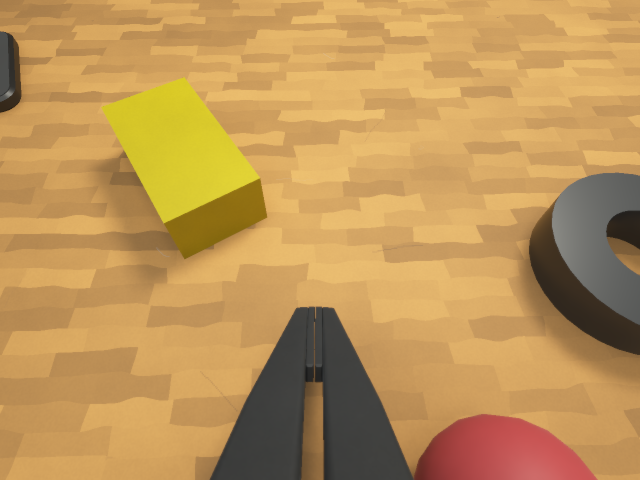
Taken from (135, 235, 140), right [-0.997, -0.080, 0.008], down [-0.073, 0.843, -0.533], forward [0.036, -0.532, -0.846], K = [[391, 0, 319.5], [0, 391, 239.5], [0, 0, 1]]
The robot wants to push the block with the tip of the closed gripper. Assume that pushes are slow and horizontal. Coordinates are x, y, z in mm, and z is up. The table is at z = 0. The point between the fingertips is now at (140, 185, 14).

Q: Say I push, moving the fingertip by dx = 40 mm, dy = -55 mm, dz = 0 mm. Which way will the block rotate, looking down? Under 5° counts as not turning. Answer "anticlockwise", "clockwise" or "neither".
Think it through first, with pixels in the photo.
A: The push goes from (315, 313) to (231, 181).
In the photo, it goes mostly up.
The center of mass is at (184, 162).
The push's line passes right of the center of mass.
Pushing up, right of the center of mass, turns it counterclockwise.
Answer: anticlockwise
